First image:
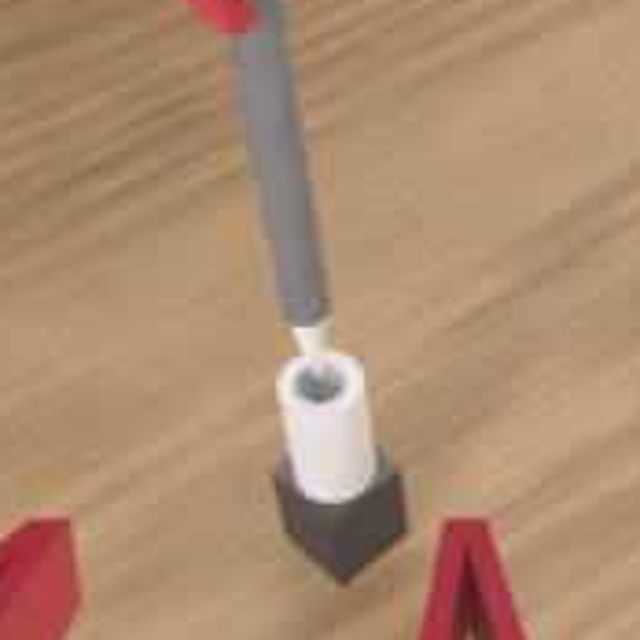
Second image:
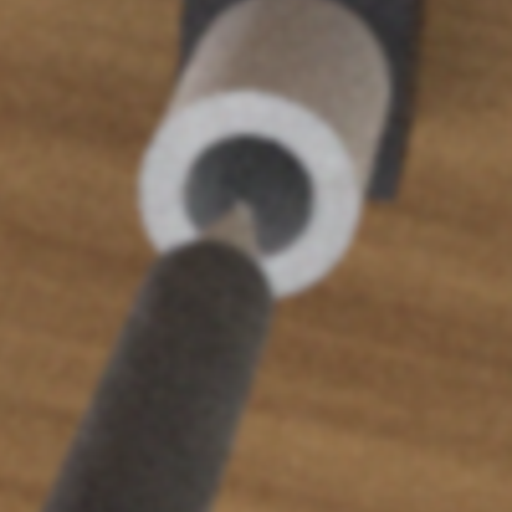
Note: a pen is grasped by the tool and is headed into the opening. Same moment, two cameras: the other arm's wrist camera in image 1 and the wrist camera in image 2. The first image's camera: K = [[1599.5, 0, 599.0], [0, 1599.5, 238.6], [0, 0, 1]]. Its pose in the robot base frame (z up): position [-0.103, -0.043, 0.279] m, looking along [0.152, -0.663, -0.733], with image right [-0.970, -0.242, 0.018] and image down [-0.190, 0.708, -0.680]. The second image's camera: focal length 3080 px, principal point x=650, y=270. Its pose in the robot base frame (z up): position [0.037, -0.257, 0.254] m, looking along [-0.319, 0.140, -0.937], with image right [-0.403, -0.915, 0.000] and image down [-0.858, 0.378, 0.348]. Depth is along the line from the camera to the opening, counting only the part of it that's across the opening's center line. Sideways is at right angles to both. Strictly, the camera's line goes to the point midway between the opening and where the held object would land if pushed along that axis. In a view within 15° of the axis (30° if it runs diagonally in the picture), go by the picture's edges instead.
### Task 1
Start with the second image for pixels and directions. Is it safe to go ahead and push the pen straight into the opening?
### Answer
Yes. It's lined up and straight, so push it straight in.
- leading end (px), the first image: x=318, y=374
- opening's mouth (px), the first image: x=320, y=383
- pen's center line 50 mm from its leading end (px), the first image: x=282, y=175
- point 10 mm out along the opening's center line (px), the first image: x=314, y=347
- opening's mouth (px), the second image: x=249, y=197
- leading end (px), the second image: x=243, y=208
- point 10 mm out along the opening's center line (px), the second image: x=230, y=245
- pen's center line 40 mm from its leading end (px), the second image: x=156, y=439
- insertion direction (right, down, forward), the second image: [0.00, -0.35, 0.94]
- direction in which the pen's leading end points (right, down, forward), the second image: [0.00, -0.35, 0.94]
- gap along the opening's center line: 2.5 mm
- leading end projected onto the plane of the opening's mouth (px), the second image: x=247, y=196
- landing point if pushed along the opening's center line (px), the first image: x=319, y=383
